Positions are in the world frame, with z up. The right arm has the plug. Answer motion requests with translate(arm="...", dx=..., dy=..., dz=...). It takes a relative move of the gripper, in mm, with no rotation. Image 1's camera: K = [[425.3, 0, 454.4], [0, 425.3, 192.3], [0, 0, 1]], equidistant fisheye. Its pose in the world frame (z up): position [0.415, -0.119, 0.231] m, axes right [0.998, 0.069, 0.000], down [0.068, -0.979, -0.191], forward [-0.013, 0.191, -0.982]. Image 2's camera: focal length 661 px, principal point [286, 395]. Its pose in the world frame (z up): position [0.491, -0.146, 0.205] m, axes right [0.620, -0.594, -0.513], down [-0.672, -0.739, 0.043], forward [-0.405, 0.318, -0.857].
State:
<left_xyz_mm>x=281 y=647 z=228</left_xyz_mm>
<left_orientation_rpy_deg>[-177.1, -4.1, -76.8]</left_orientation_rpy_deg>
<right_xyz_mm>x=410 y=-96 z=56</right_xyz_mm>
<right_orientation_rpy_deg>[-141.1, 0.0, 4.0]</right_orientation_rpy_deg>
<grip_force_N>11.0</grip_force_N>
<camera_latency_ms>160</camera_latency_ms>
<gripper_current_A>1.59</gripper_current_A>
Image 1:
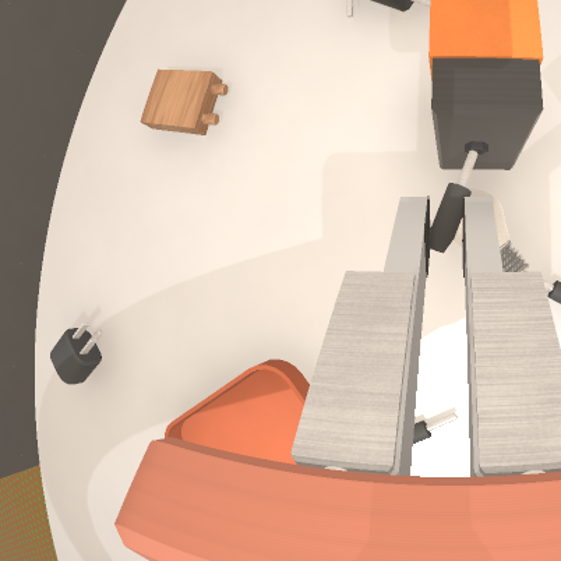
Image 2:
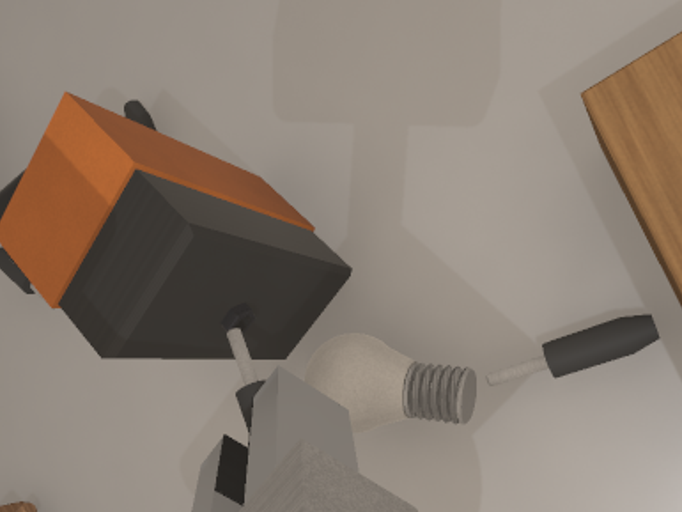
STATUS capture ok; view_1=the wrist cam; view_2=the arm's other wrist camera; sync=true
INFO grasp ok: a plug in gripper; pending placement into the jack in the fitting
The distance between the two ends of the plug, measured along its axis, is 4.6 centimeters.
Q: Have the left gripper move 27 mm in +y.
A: translate(arm="left", dx=0, dy=27, dz=0)
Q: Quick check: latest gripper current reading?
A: 1.59 A
